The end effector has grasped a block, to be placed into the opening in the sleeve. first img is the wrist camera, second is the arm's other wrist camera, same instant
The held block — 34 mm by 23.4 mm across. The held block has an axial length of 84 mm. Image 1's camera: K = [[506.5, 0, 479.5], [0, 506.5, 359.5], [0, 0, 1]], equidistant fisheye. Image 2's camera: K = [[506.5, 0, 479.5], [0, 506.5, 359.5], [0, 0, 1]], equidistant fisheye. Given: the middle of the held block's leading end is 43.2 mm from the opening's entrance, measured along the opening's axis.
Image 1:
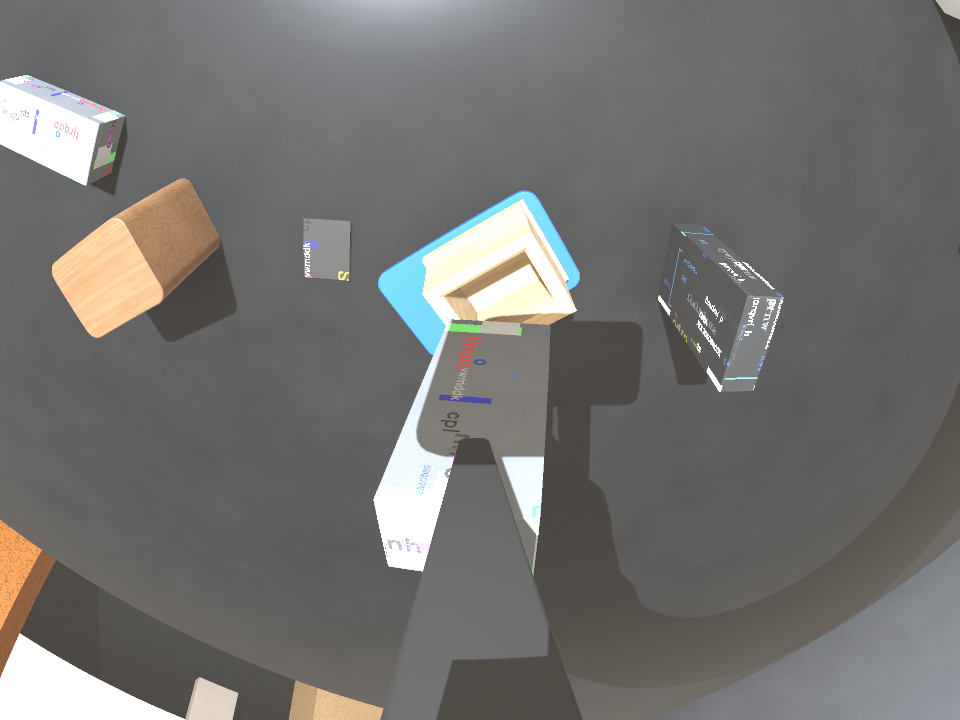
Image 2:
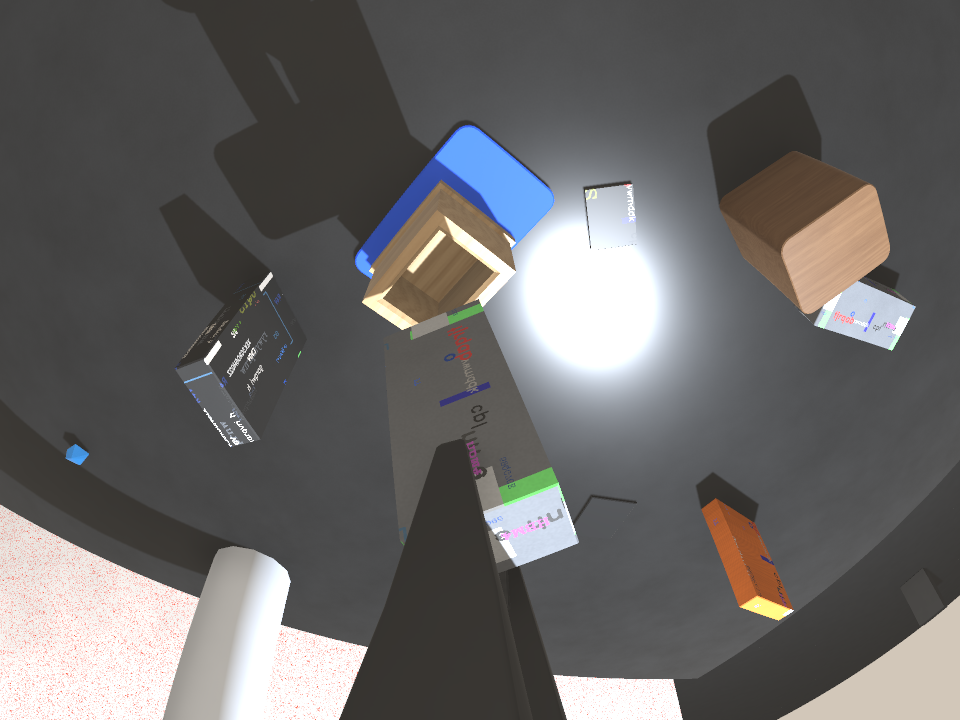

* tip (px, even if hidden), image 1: (499, 351)
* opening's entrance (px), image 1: (501, 302)
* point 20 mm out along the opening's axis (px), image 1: (504, 325)
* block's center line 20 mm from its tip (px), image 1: (492, 383)
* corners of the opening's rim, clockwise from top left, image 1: (443, 298), (525, 252), (557, 306), (478, 347)
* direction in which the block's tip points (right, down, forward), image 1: [0.14, -0.51, 0.85]
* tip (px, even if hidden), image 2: (443, 345)
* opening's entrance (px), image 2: (437, 286)
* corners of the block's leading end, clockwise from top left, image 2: (385, 337), (477, 299), (498, 352), (411, 387)
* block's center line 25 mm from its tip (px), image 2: (453, 387)
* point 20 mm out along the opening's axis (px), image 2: (434, 309)
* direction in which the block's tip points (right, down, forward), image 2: [-0.19, -0.53, 0.83]
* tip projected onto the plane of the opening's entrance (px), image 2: (447, 290)
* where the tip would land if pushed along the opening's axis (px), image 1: (493, 295)
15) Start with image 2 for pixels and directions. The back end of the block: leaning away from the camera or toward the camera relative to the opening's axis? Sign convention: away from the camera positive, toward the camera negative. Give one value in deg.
-1.9
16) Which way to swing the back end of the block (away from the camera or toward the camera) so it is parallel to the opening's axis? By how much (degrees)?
away, 1.9°
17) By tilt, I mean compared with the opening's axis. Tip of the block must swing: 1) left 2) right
2
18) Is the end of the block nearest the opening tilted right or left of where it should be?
left
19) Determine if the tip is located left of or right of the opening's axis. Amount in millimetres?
right, 4.3 mm
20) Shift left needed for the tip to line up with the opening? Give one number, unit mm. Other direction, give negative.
+4.3
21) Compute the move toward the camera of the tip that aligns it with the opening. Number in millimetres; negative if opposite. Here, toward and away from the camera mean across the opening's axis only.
+1.2
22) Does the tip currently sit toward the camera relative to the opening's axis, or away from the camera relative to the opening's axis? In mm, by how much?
away, 1.2 mm
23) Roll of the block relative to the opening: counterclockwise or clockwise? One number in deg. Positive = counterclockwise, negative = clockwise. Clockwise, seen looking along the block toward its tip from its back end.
-30.8
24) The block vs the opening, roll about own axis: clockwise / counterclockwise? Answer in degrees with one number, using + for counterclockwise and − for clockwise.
-30.8
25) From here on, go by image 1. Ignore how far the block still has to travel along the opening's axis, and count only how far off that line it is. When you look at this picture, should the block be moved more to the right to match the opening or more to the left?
right
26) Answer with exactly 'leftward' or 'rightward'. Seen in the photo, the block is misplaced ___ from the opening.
leftward
